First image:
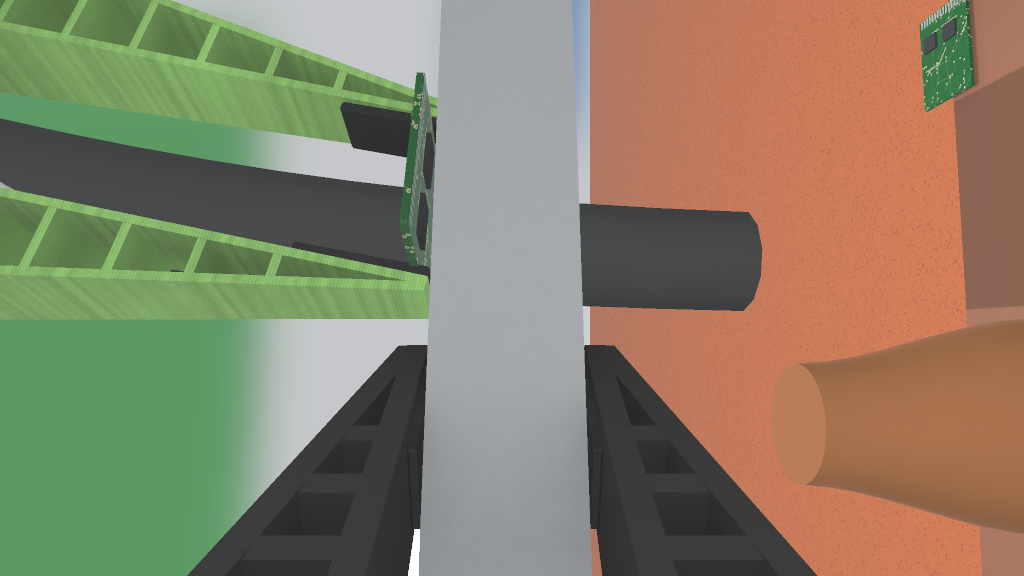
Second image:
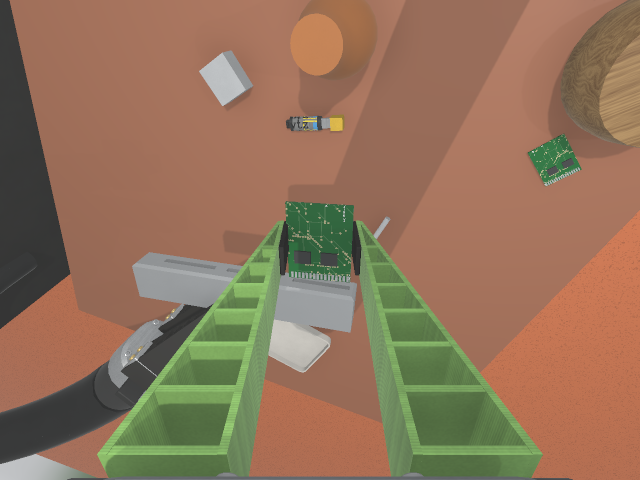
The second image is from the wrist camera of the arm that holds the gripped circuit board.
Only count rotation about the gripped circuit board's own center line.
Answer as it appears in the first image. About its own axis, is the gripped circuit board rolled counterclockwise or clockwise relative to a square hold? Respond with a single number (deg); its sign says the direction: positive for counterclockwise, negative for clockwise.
9
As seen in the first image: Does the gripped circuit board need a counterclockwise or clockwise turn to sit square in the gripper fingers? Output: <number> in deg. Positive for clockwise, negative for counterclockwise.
9
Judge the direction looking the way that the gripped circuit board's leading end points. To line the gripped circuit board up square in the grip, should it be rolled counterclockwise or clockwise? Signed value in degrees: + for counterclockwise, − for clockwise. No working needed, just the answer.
9
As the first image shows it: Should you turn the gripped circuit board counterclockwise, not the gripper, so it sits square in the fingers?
no
